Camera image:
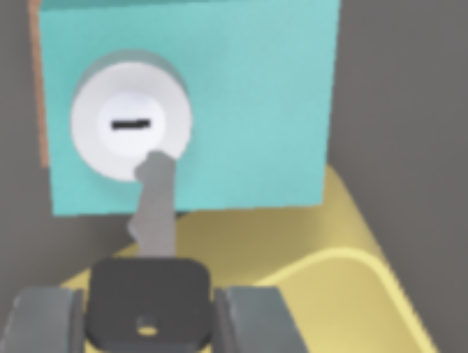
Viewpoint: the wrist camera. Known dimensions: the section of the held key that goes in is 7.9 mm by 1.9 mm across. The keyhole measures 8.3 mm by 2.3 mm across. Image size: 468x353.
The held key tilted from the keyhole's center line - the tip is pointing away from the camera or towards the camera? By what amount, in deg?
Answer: towards, 13 deg
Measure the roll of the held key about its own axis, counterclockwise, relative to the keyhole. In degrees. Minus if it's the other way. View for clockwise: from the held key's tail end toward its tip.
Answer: -2
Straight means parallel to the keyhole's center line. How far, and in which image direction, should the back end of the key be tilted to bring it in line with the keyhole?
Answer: 4° to the right
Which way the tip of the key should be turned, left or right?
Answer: It should be turned to the left.
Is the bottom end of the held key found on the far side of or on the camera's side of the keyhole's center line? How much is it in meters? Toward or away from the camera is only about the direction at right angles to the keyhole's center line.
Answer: 0.000 m
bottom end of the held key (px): x=154, y=153
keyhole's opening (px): x=130, y=124
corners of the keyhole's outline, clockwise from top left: x=110, y=120, x=151, y=118, x=151, y=128, x=110, y=130
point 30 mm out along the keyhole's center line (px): x=133, y=184
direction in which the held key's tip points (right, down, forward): [0.10, -0.70, 0.71]
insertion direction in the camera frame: [0.06, -0.52, 0.85]
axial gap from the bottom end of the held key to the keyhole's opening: 0.018 m
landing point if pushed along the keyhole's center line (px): x=150, y=120
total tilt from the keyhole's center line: 13 deg
